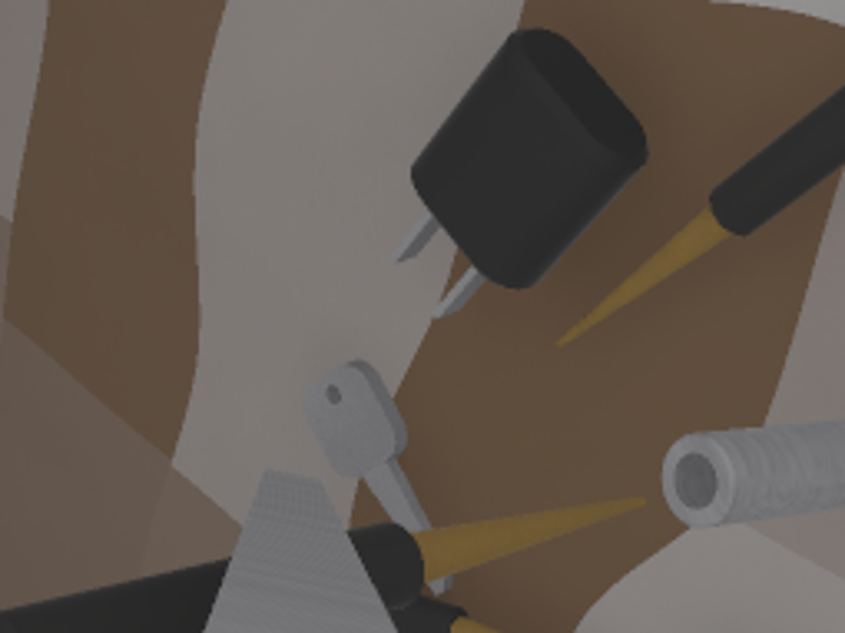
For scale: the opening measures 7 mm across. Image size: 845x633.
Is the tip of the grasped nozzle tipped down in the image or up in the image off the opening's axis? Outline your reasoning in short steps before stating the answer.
Tip at (642, 500)
50 mm back along its center line: (336, 578)
If it were straight, that would be at (295, 543)
The difference has a component of 39.3 px down in the image
At about 9.96 px/mm, that's 39.3 / 9.96 = 3.9 mm
Its back end leans asin(3.9 / 50) = 4° that way, so its tip points up in the image
Final answer: Up
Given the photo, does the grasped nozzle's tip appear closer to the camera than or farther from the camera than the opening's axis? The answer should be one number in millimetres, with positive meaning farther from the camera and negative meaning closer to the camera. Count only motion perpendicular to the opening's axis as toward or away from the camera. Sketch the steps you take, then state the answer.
Tip at (642, 500), opening at (695, 481)
Gap along the axis ≈ 11.6 mm
Pushed straight in, it lands at (709, 492)
Its miss has a component of 12.4 px closer to the camera
Scale that way ≈ 6.2 px/mm
Offset = 12.4 / 6.2 = 2.0 mm
Final answer: -2.0
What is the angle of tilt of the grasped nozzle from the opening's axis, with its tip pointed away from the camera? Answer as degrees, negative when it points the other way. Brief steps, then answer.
Tip at (642, 500)
50 mm back along its center line: (336, 578)
If it were straight, that would be at (295, 543)
The difference has a component of 32.5 px closer to the camera
At about 5.67 px/mm, that's 32.5 / 5.67 = 5.7 mm
Its back end leans asin(5.7 / 50) = 7° that way, so its tip points farther from the camera
Final answer: 7
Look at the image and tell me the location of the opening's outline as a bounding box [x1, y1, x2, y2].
[673, 452, 717, 509]
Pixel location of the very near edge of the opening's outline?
(716, 478)
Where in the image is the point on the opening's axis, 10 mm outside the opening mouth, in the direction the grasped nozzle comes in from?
(637, 487)
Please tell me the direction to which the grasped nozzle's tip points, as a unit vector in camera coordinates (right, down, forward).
[0.75, -0.13, 0.65]
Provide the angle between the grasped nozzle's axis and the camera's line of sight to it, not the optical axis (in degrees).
38
